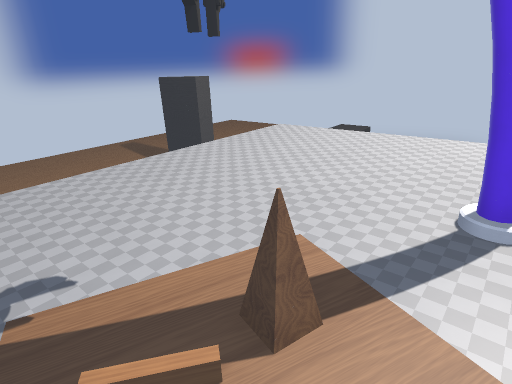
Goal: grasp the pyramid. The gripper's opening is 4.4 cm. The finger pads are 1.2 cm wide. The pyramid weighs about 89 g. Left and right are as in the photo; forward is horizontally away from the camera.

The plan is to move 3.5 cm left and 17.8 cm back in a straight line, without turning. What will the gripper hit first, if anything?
Nothing
